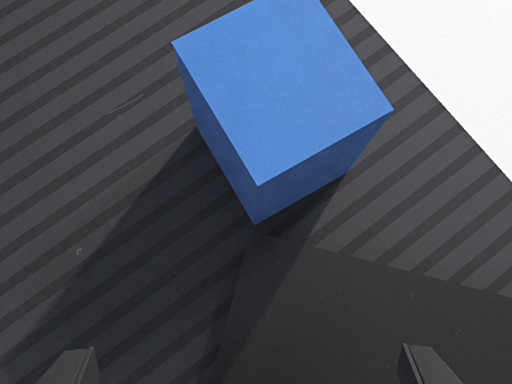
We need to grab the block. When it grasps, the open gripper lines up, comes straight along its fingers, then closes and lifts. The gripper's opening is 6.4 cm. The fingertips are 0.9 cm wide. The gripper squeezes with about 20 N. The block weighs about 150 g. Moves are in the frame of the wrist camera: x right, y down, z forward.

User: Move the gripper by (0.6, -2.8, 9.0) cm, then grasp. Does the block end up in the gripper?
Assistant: No.

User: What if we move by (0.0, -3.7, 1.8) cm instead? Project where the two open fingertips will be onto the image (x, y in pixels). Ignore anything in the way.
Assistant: (121, 187) and (377, 185)

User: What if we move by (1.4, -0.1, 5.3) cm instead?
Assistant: (195, 299) and (393, 298)
